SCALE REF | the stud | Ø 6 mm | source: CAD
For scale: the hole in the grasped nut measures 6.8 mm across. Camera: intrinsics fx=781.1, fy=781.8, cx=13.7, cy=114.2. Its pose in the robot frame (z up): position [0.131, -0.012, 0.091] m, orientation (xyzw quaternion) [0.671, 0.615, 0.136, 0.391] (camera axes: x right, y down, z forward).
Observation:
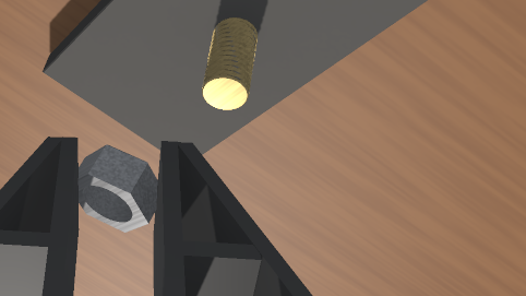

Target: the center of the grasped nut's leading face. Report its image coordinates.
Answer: (125, 173)

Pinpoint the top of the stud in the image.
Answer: (224, 94)

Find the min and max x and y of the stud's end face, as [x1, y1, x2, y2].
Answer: [201, 77, 248, 110]

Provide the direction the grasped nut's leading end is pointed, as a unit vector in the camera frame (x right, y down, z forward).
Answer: [0.51, -0.71, 0.49]

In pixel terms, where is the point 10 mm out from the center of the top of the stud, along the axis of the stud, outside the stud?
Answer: (214, 151)

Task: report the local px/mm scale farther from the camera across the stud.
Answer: 5.8

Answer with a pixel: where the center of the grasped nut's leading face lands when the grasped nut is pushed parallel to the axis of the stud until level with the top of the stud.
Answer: (142, 113)

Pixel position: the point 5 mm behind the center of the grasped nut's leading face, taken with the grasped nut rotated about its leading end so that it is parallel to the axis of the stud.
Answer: (117, 203)

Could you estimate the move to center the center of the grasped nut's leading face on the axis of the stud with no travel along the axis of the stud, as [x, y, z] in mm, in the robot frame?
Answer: [-4.2, 11.0, 0.0]

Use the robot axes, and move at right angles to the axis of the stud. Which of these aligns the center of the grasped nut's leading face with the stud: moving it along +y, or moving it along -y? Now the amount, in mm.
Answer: 11.0 mm +y

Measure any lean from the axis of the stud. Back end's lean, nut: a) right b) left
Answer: b

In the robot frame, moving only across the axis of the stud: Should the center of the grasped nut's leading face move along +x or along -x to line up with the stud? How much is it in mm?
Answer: 4.2 mm -x

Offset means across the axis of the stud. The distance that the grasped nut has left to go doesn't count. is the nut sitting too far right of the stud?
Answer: no

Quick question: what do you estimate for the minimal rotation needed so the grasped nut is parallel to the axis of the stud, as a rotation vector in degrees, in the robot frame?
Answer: [-15, -4, 0]

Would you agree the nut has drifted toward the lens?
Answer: No

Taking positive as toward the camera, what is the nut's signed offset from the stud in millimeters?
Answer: -6.5 mm

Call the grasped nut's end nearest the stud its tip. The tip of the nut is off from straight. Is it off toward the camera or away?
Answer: toward
